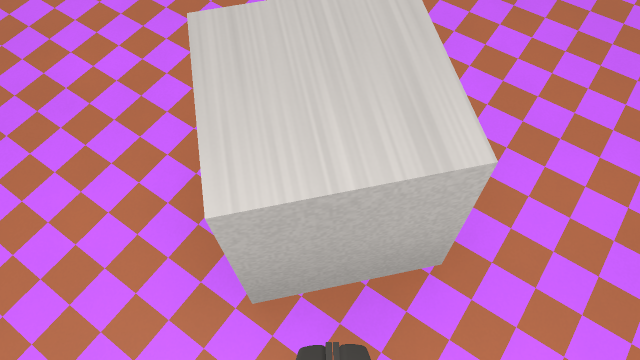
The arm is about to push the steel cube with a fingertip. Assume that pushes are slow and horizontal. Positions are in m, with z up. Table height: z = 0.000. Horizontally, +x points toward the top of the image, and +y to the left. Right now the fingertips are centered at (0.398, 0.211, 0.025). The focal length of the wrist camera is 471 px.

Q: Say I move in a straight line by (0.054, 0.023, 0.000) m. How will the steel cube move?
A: It slides, and turns clockwise by about 40° (seen from above).
